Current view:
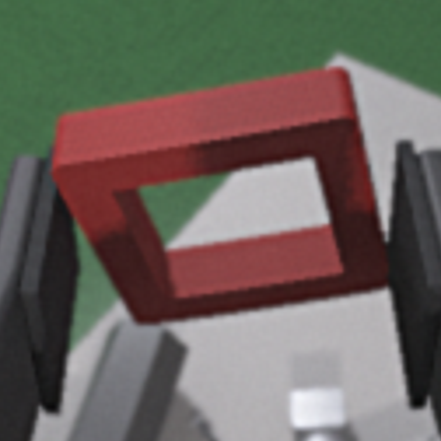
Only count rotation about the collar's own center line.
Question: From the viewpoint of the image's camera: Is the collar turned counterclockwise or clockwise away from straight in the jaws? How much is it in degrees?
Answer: 12° counterclockwise

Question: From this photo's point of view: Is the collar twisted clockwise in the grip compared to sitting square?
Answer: no

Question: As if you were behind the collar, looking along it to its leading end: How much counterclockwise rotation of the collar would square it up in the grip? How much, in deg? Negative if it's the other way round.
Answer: -12
